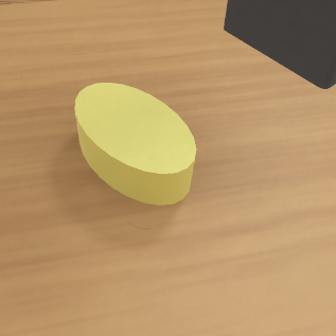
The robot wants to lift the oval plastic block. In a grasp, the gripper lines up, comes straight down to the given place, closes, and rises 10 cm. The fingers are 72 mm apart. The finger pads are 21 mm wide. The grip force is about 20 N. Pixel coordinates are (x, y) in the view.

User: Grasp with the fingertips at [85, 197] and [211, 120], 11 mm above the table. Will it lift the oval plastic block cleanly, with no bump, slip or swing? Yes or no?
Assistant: Yes
